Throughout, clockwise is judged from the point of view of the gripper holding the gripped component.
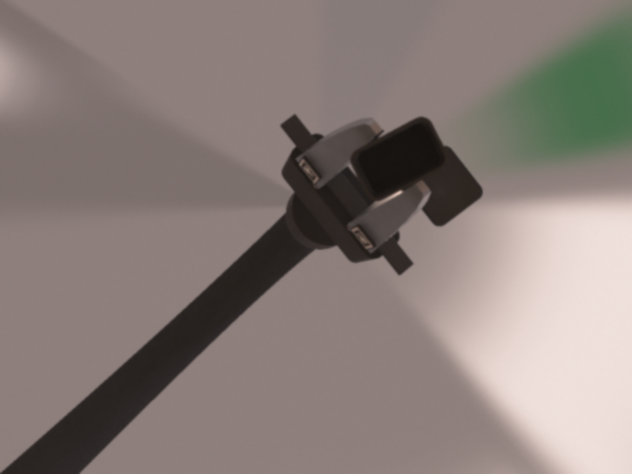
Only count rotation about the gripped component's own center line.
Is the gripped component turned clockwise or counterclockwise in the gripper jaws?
counterclockwise

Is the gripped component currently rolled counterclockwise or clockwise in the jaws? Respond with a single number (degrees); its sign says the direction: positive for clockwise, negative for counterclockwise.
-11

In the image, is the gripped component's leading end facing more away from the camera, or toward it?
toward
